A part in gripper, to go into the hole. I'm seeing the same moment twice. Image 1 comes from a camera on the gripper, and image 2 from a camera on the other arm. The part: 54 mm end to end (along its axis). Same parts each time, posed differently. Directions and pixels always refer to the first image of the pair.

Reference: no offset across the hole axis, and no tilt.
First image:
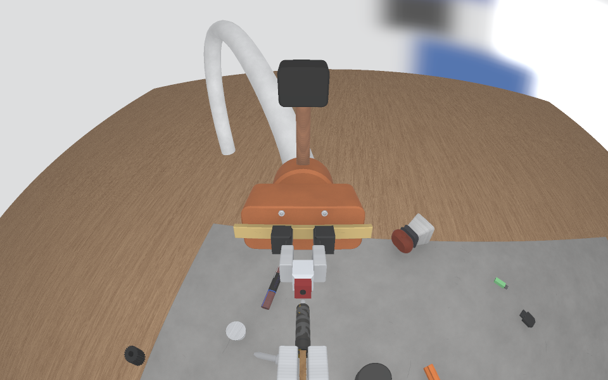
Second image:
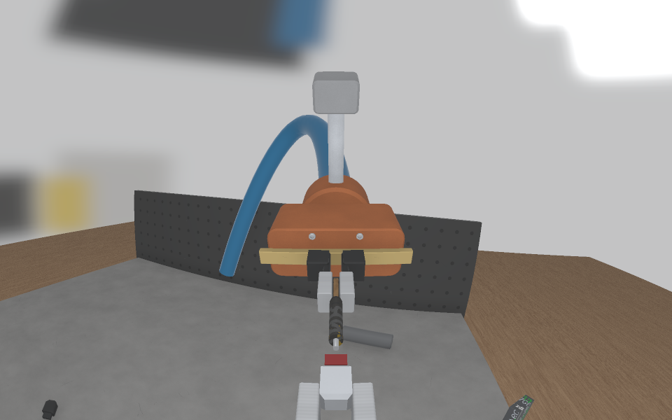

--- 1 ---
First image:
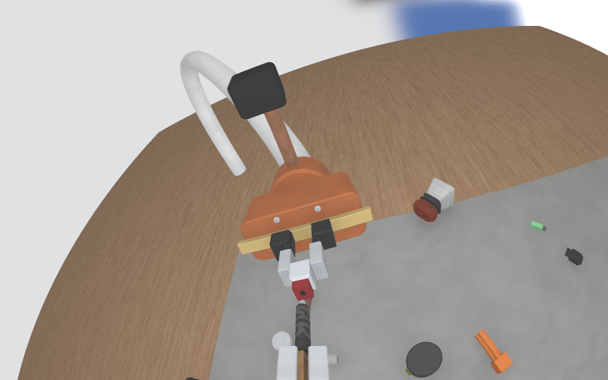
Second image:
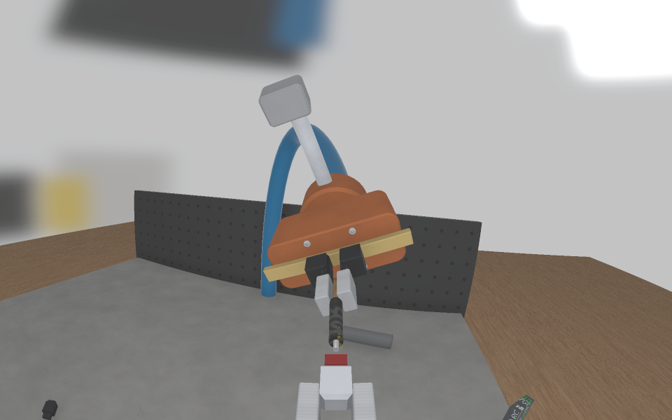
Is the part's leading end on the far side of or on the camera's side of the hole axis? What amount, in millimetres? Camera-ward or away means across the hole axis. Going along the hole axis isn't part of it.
0.0 mm

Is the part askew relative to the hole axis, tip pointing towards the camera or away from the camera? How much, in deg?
0.2 degrees away

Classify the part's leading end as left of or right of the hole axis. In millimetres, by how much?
0.0 mm

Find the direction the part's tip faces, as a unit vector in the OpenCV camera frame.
[0.00, -0.39, 0.92]

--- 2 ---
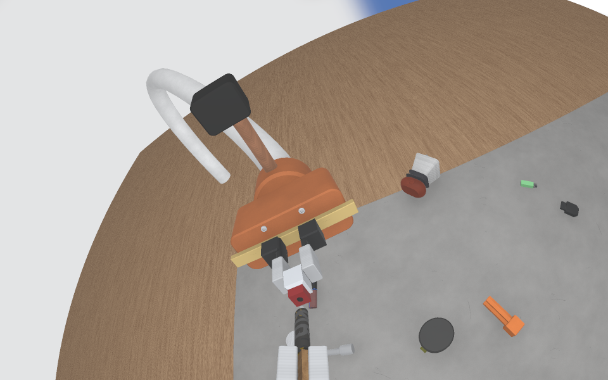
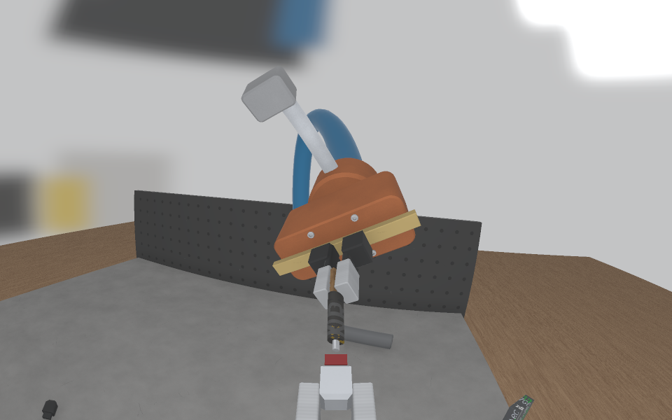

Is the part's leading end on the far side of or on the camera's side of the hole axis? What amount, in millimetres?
0.0 mm

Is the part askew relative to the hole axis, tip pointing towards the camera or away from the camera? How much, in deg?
10.7 degrees away

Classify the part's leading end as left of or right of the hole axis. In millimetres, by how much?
0.0 mm

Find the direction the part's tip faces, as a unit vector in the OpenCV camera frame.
[-0.03, -0.25, 0.97]

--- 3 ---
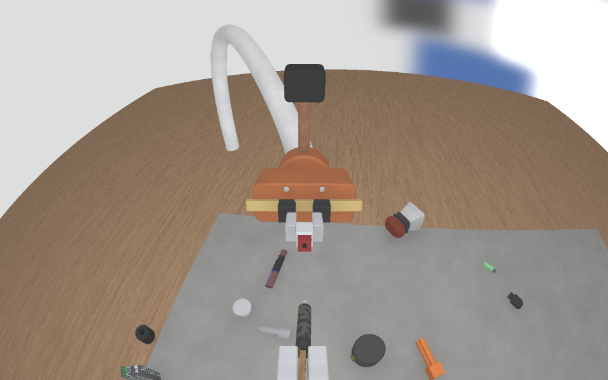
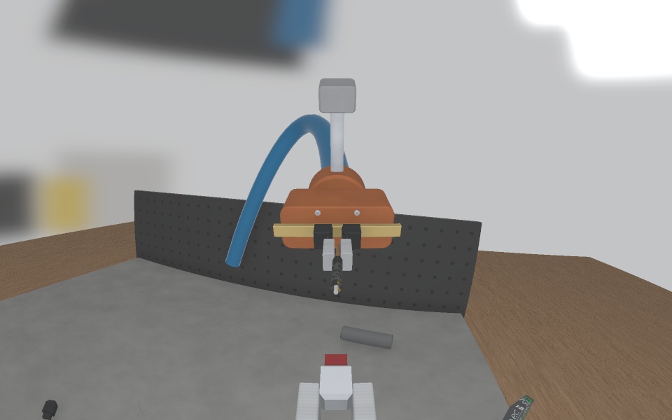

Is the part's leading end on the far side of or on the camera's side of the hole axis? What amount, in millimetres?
1.6 mm to the far side

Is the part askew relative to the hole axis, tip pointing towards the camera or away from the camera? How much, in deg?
0.3 degrees away

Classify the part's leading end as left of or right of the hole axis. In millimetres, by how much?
0.1 mm right

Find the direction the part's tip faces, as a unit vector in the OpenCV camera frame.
[0.03, -0.38, 0.92]

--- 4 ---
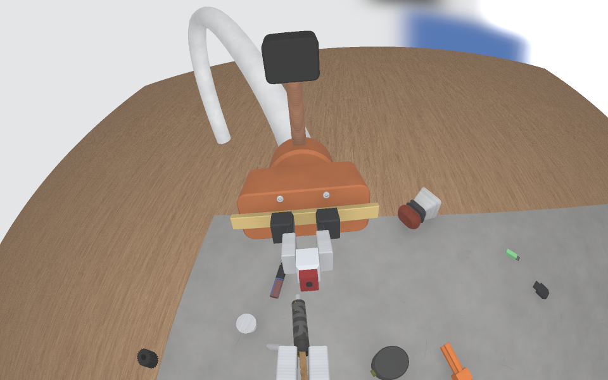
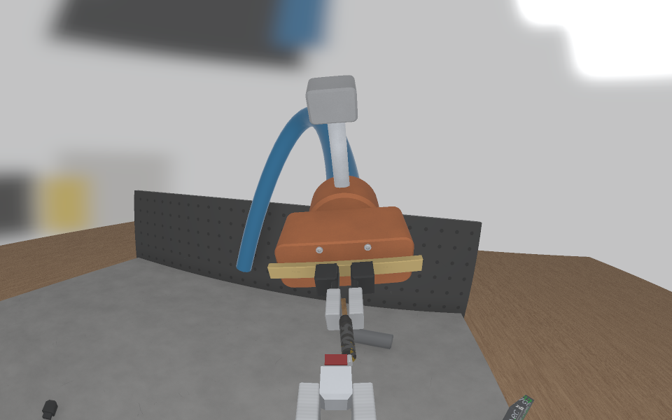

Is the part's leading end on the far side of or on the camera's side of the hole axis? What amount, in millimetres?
6.6 mm to the far side

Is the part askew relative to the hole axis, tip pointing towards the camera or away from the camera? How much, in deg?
6.0 degrees towards

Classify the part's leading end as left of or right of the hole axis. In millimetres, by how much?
6.4 mm left

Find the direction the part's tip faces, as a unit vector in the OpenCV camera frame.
[-0.08, -0.54, 0.84]
